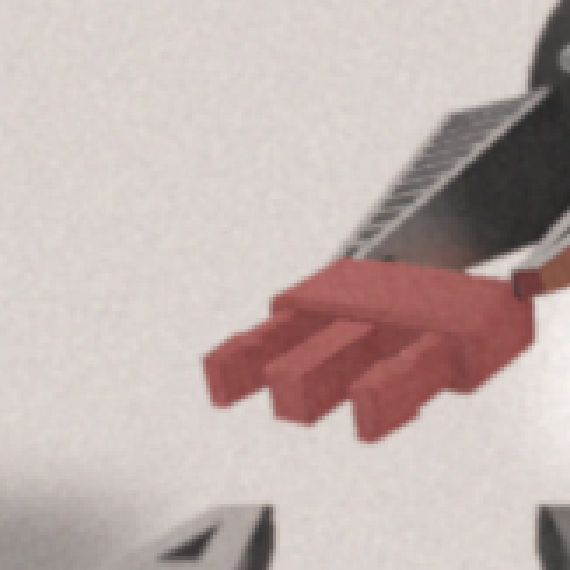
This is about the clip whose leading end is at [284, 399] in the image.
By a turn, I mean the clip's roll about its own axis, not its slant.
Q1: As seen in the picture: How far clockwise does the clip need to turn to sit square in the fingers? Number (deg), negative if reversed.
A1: -14
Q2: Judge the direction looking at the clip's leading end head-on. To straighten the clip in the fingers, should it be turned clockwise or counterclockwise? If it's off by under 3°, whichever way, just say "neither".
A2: counterclockwise
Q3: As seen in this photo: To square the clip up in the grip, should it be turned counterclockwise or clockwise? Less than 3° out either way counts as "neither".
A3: counterclockwise
